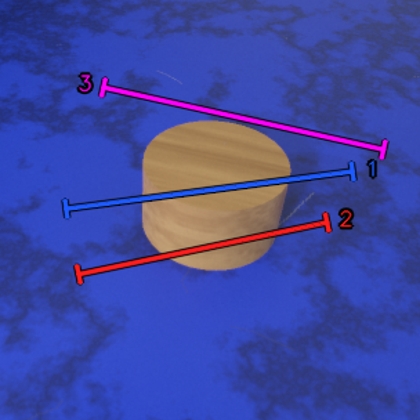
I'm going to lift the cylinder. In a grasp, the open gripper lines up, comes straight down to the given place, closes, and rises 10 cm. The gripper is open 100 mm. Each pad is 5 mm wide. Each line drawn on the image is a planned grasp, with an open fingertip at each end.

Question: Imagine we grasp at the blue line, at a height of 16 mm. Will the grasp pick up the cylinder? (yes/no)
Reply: yes
